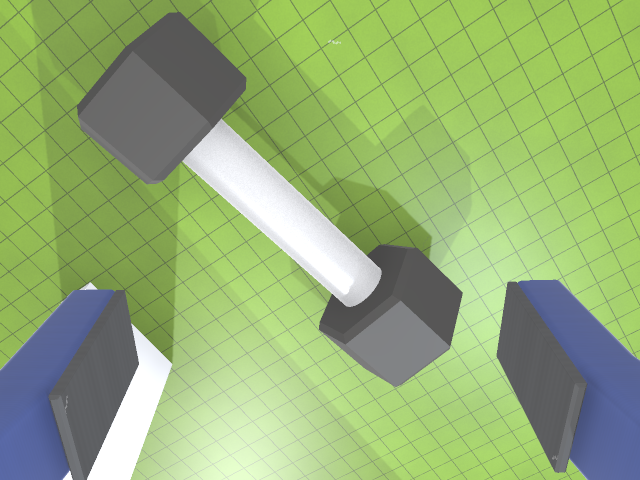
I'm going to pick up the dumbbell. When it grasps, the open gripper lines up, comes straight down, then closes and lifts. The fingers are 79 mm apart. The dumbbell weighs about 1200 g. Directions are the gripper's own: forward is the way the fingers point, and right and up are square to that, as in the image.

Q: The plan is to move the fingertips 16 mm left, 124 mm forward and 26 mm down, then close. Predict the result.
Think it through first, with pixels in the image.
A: Open fingertips: [190, 217] and [368, 213]
Their height above the table: 28 mm
Way in: clear.
The fingers overlap it by 12 mm from their tips.
They meet a corner or a slope.
That's too steep for friction to hold.
Answer: It slips out of the fingers as they lift.
